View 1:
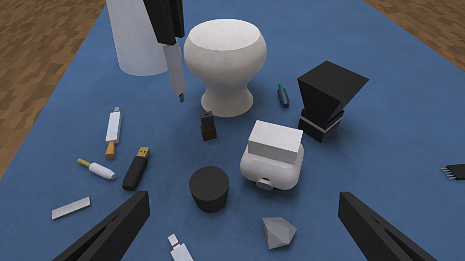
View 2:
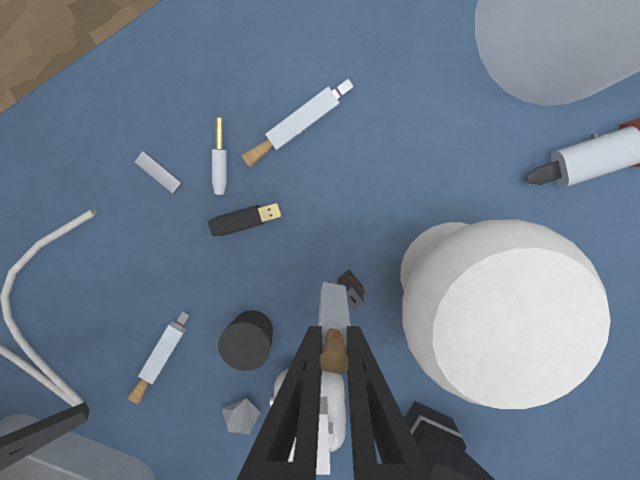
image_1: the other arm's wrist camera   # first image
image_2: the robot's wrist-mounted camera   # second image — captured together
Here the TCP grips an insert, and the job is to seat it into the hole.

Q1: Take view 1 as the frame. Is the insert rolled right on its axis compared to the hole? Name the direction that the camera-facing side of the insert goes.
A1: yes
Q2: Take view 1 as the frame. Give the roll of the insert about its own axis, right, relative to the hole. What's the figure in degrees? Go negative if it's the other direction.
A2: 40
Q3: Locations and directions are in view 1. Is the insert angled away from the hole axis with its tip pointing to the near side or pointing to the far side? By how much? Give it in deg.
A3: 0°
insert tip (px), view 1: (182, 101)
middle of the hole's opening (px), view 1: (206, 114)
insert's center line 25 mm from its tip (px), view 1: (177, 77)
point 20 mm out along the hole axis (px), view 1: (204, 97)
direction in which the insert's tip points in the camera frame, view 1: [0.02, 0.70, 0.71]
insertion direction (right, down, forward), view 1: [0.02, 0.70, 0.71]
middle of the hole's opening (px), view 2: (353, 299)
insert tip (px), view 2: (332, 281)
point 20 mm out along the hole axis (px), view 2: (355, 314)
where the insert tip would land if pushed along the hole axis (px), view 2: (332, 270)
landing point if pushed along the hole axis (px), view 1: (185, 117)
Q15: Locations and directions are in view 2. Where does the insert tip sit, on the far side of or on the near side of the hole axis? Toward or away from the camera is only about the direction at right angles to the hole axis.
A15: near side
